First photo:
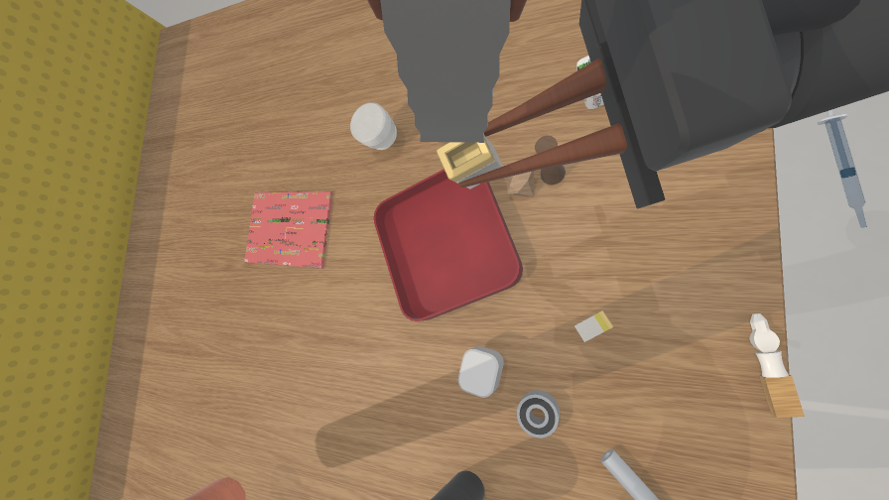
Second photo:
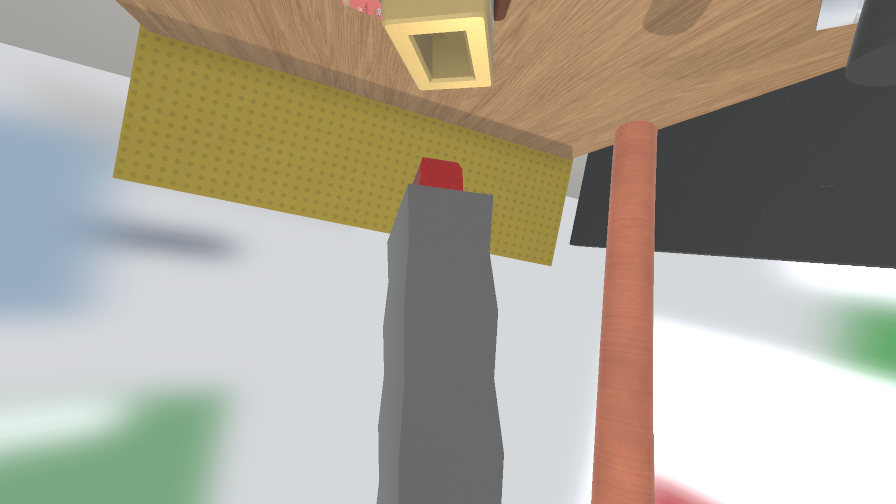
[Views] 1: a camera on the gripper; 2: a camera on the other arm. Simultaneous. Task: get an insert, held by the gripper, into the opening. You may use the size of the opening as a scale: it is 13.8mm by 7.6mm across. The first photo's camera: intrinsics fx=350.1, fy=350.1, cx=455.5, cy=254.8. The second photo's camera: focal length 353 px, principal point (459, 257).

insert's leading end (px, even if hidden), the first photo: (452, 134)
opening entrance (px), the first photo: (462, 153)
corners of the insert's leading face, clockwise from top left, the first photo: (438, 127), (467, 127), (466, 141), (438, 141)
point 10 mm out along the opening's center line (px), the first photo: (456, 147)
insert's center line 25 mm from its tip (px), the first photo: (451, 105)
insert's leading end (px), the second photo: (432, 177)
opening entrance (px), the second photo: (445, 60)
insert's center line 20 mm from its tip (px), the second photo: (430, 300)
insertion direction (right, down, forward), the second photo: [0.01, -1.00, -0.02]
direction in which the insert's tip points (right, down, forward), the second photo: [-0.01, -0.96, 0.28]
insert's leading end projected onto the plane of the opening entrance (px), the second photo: (432, 52)
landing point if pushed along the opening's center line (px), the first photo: (466, 146)

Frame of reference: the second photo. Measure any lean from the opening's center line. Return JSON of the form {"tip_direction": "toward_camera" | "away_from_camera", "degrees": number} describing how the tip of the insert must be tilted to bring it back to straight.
{"tip_direction": "toward_camera", "degrees": 17}

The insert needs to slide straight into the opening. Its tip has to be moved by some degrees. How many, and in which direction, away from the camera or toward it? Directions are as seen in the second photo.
17 degrees, toward the camera.

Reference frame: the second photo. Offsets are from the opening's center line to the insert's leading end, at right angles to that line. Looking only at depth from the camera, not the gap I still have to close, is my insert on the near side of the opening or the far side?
It's on the near side.

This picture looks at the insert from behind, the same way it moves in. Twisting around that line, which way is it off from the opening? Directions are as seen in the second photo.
Clockwise.

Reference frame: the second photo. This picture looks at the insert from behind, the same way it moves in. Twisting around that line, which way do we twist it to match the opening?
Counterclockwise.

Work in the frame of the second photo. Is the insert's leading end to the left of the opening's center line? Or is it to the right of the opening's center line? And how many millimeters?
2.1 mm left

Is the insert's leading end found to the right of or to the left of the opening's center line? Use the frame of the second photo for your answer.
left

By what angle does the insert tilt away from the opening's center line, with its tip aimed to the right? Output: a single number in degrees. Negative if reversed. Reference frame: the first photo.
-17

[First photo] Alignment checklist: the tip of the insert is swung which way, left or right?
left
